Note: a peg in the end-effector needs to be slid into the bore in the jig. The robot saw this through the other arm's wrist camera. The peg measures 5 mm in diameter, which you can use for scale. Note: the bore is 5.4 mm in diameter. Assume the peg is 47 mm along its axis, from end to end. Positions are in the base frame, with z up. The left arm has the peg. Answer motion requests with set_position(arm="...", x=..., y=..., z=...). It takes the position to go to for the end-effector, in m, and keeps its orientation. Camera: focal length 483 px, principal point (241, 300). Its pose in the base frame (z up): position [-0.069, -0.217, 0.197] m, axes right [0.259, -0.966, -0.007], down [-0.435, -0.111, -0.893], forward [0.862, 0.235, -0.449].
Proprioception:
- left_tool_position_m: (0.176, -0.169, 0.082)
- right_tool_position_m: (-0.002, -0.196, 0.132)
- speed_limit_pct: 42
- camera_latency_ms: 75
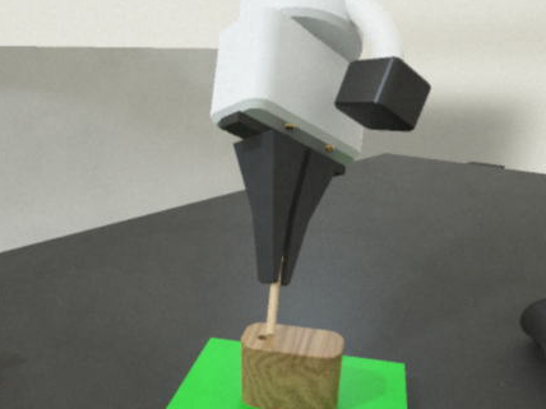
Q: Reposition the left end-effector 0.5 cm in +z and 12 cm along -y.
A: set_position(arm="left", x=0.176, y=-0.289, z=0.087)
